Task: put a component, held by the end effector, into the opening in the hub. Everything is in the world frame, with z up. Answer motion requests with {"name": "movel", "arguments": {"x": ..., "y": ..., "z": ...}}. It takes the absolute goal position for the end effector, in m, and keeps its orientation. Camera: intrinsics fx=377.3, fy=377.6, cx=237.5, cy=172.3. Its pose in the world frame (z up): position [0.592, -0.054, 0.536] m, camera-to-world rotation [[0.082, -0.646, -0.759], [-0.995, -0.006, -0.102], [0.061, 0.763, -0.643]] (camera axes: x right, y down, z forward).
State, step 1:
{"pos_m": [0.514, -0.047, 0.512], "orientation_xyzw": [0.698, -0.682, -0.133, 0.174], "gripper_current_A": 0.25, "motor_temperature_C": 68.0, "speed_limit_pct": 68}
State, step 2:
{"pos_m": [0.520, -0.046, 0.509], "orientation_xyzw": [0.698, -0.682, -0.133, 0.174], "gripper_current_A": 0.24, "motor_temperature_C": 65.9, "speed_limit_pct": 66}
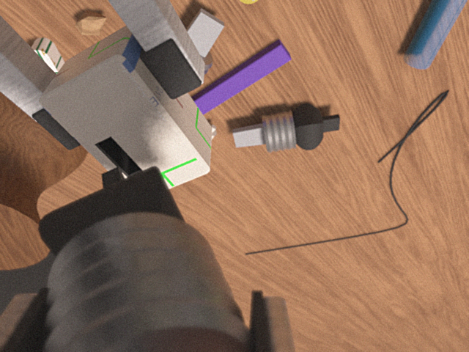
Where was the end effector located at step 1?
[0.514, -0.047, 0.512]
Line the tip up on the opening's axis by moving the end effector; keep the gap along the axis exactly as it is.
{"name": "movel", "arguments": {"x": 0.521, "y": -0.043, "z": 0.509}}
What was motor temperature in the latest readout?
65.9 C
